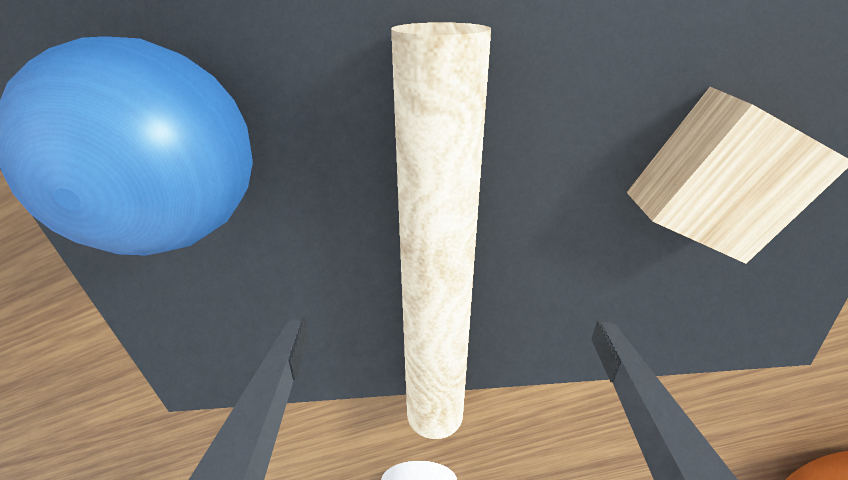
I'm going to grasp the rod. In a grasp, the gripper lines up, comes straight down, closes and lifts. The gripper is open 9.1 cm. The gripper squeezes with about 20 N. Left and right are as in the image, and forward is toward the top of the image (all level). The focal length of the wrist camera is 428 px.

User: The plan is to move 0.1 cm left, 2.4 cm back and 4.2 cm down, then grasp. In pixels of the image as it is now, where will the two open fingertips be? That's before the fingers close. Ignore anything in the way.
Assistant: (335, 298) and (546, 299)

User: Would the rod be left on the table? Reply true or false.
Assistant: true
